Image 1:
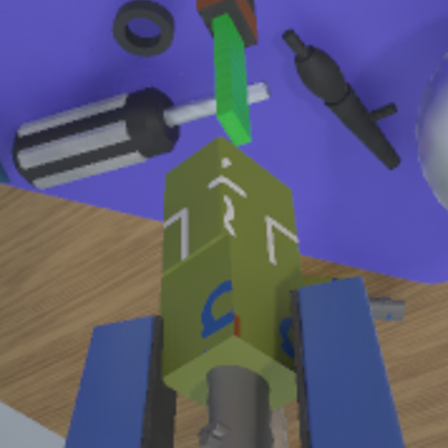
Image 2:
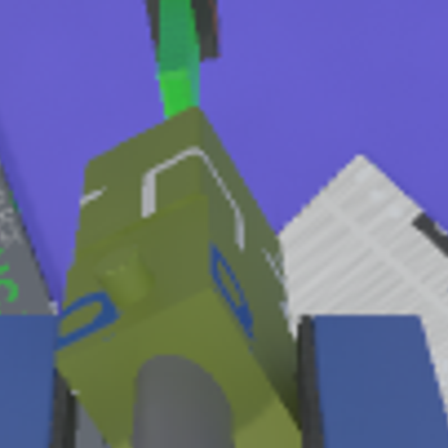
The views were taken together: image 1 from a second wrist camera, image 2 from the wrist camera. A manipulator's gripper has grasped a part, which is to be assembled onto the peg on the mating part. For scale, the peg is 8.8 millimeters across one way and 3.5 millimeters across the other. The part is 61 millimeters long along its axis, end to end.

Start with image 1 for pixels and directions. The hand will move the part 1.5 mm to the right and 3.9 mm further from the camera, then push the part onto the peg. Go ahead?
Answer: No. Roll the part 19° clockwise, as seen from its tail end. Then make that move, and push it straight on.

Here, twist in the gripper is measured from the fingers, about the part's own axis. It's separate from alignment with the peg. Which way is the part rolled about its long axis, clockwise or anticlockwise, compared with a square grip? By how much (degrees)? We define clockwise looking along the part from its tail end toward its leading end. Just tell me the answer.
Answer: Anticlockwise, 29°
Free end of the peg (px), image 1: (234, 131)
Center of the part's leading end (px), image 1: (228, 183)
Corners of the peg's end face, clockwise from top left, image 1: (222, 120), (231, 117), (246, 142), (237, 145)
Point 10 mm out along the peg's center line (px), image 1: (236, 166)
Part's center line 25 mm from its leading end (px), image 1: (234, 292)
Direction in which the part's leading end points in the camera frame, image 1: [-0.04, -0.65, 0.76]
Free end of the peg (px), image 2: (179, 109)
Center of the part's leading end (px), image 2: (184, 205)
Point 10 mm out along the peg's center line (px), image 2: (178, 141)
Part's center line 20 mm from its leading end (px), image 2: (184, 290)
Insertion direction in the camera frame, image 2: [0.00, -0.42, 0.91]
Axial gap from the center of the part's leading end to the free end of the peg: 18.2 mm
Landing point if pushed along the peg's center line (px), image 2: (184, 142)
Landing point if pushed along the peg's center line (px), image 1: (225, 117)
